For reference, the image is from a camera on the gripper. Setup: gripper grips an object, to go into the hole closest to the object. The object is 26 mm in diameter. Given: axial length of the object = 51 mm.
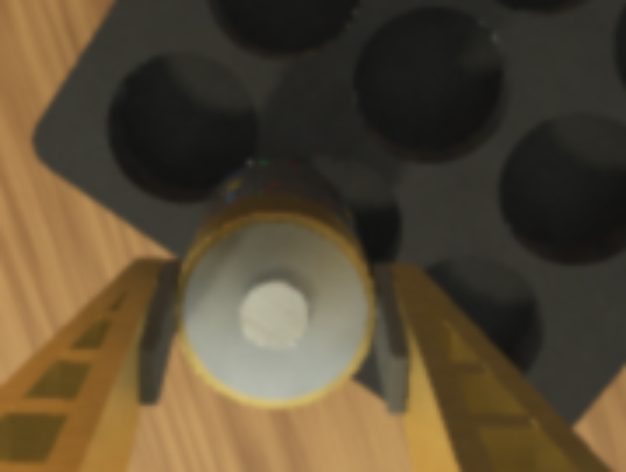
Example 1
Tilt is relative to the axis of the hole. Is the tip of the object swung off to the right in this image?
No.
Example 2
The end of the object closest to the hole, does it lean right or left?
It leans left.
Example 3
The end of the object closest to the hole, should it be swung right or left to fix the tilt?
It should be swung right.
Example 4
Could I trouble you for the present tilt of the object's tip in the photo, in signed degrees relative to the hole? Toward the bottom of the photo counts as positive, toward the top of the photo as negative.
+2°
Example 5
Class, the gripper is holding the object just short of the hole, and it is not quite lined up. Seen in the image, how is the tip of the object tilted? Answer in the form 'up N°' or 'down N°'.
down 2°
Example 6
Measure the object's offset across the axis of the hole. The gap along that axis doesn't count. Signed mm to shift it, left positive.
-8.1 mm
